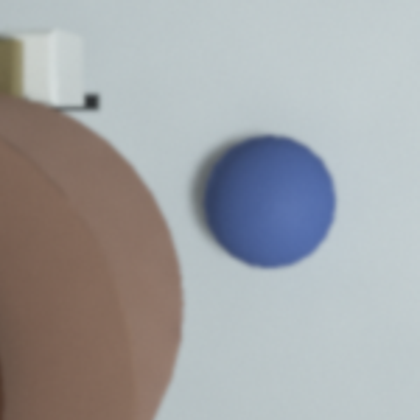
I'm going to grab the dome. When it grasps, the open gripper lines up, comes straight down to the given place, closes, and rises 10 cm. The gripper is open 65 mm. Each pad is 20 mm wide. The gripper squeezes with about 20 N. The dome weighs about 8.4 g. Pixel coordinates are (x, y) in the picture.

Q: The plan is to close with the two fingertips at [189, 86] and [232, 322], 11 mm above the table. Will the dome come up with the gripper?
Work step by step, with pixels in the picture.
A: Way in: clear.
The fingers overlap it by 7 mm from their tips.
They meet a corner or a slope.
That's too steep for friction to hold.
Answer: No
